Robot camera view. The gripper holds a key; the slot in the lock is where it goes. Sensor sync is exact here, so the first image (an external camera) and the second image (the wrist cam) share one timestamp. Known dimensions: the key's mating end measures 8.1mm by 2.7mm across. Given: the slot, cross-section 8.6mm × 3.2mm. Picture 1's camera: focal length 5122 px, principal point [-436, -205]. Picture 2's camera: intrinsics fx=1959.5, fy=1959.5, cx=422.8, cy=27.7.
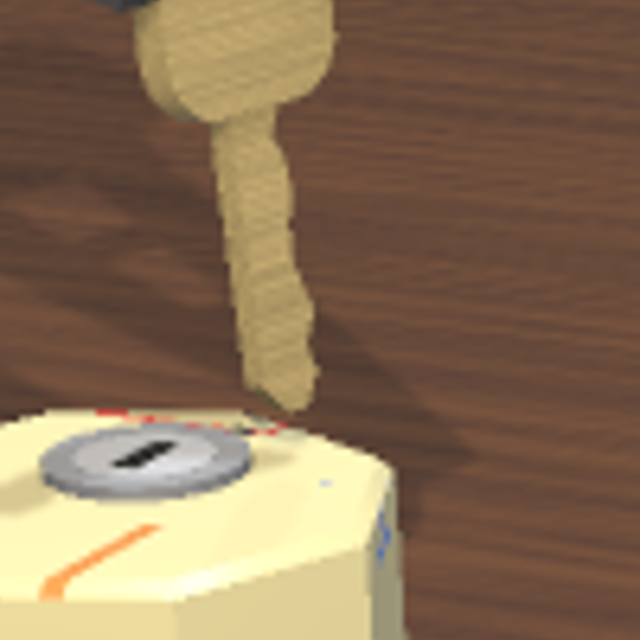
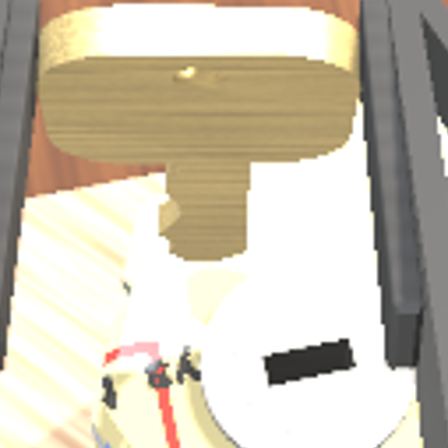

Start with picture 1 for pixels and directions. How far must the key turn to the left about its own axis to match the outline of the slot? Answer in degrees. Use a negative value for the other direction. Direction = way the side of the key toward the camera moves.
-12
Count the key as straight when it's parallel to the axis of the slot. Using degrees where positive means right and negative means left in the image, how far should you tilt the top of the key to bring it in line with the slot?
4°
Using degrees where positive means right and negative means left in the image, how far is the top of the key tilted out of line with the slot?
-4°
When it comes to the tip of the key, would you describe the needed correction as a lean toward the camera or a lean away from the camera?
Away
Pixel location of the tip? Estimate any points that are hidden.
[289, 408]
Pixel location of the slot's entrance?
[145, 455]
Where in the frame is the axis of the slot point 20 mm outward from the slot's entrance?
[130, 258]
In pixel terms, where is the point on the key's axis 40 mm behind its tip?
[233, 7]
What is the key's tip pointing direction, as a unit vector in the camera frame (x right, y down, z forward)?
[0.15, 0.98, 0.09]
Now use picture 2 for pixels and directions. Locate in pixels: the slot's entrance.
[309, 362]
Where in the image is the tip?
[202, 248]
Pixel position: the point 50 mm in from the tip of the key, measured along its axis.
[200, 49]
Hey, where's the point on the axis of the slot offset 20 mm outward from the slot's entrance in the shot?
[320, 285]
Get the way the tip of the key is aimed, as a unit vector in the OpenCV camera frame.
[-0.10, 0.39, 0.92]
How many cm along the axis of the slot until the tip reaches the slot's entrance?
0.39 cm
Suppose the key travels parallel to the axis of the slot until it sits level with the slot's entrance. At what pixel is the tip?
[202, 263]
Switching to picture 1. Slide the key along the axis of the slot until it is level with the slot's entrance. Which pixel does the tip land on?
[291, 446]
